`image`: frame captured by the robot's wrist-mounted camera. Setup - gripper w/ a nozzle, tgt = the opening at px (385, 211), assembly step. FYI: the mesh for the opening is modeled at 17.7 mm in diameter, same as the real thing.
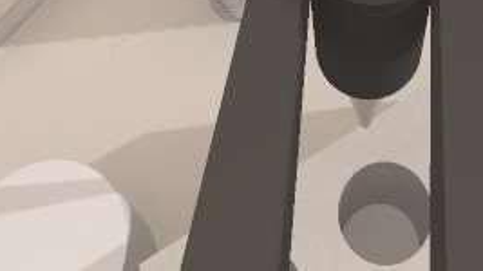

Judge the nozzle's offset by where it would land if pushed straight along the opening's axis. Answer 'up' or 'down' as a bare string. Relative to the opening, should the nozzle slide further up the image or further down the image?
down
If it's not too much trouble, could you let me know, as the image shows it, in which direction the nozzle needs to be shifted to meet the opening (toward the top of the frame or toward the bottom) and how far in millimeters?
Toward the bottom of the frame, 13 mm
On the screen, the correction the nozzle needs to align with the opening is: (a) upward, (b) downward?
(b) downward
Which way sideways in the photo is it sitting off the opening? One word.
left
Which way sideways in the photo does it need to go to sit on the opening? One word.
right
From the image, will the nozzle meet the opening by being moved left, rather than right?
No
